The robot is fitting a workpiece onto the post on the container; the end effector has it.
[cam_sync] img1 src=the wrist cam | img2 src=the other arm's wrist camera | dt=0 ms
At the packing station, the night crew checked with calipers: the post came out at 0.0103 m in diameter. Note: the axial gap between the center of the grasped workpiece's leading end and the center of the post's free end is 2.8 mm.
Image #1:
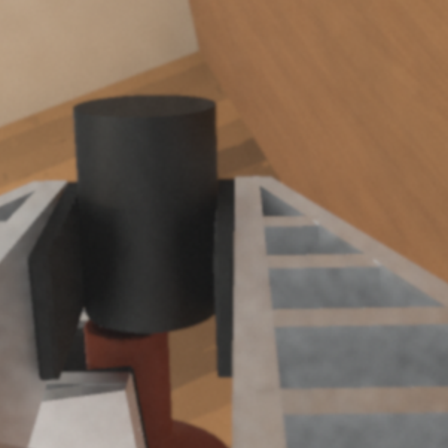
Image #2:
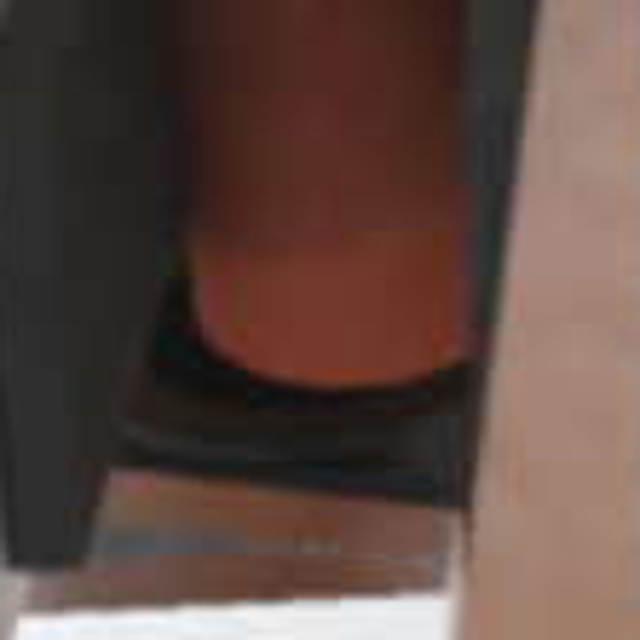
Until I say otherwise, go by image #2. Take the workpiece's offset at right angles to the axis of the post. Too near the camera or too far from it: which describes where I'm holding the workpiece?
Too far from it.
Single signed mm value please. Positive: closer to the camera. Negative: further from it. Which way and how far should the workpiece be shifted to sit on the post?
4.0
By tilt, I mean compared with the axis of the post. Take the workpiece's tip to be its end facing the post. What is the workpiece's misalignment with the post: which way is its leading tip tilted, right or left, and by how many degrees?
Left, 2 degrees
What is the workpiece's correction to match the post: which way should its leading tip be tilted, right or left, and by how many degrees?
Right, 2 degrees
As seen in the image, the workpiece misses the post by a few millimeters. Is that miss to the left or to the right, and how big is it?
To the left, 1.8 mm
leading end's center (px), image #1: (152, 308)
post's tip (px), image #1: (126, 322)
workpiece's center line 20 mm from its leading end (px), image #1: (146, 142)
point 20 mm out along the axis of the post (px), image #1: (117, 163)
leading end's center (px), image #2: (303, 314)
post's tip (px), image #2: (358, 301)
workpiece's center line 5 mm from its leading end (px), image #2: (319, 439)
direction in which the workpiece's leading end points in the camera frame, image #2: [-0.06, -0.89, -0.45]
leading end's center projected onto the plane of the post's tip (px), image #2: (298, 242)
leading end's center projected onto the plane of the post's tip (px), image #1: (153, 330)
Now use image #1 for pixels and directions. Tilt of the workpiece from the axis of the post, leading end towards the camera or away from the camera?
towards
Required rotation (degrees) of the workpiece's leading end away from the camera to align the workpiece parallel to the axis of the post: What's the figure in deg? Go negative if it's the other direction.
+2
